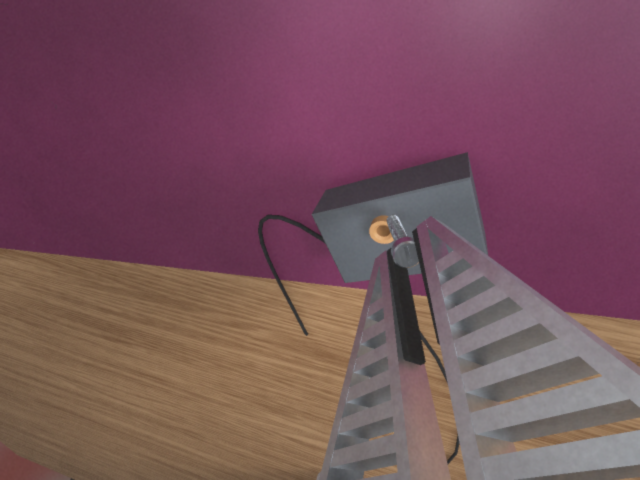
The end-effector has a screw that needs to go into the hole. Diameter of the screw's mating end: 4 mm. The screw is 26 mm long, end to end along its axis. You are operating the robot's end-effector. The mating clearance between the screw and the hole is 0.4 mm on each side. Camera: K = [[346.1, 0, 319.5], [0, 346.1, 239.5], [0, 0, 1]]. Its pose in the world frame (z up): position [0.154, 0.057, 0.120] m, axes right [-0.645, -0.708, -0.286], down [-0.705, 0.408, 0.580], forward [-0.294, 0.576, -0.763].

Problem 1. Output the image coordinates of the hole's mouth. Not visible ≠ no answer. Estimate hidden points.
[382, 232]

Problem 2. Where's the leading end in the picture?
[392, 220]

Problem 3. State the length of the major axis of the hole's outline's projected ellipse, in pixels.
14 px

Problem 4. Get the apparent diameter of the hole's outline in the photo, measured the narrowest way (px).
11 px

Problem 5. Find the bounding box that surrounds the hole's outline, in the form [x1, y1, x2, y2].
[375, 226, 389, 238]

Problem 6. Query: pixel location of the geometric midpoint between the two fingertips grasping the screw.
[407, 242]

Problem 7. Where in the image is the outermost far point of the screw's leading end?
[391, 225]

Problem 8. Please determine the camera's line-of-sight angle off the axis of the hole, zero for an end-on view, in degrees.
35.6 degrees

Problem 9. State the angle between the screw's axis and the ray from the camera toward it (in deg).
22.5 degrees

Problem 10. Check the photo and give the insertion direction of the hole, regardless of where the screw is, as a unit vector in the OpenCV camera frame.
[0.29, -0.58, 0.76]

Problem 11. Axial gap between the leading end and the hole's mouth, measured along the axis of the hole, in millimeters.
1.9 mm

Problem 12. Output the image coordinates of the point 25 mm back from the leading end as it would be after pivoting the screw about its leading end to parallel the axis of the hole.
[380, 270]

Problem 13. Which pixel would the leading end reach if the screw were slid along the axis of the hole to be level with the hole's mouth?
[393, 217]

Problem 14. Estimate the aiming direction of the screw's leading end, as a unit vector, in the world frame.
[-0.01, 0.34, -0.94]

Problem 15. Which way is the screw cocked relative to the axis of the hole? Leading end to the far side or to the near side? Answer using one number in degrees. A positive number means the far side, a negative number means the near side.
15.0

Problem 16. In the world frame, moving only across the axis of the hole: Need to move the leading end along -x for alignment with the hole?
Yes

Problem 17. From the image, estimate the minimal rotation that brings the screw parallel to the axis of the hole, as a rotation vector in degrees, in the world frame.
[-20, 0, 0]

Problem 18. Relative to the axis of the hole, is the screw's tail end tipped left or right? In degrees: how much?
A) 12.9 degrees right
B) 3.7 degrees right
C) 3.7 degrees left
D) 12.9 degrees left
A

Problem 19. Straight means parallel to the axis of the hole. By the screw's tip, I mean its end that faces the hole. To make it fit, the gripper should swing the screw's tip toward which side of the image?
Right

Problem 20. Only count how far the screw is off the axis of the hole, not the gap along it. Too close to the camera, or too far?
Too close.

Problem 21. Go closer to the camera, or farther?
Farther.

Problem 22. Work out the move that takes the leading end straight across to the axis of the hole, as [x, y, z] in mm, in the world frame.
[-3.3, 6.5, 0.0]
